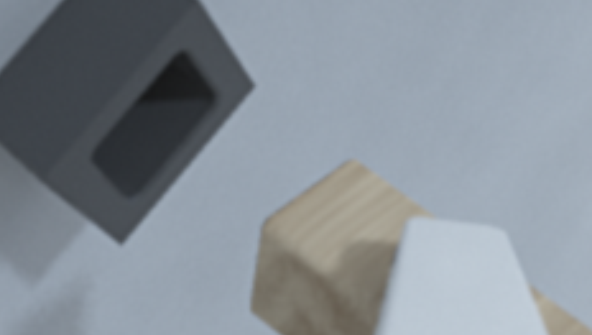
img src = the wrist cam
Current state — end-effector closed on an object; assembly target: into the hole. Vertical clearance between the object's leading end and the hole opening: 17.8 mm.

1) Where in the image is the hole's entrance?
(158, 128)
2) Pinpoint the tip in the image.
(300, 233)
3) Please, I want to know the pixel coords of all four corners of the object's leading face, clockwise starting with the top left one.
(262, 221), (351, 157), (334, 244), (248, 309)
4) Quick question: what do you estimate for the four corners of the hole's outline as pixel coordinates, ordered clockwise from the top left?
(183, 46), (222, 100), (134, 204), (88, 158)
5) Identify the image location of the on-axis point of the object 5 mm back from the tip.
(340, 264)
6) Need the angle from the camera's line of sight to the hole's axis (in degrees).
63°
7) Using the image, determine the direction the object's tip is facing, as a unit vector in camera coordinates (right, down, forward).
[-0.77, -0.54, 0.35]
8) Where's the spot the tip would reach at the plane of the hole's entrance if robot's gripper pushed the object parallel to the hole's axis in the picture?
(159, 127)
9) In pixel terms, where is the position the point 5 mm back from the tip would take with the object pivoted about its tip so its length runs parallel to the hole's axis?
(341, 264)
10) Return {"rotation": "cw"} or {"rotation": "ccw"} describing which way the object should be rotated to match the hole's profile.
{"rotation": "ccw"}
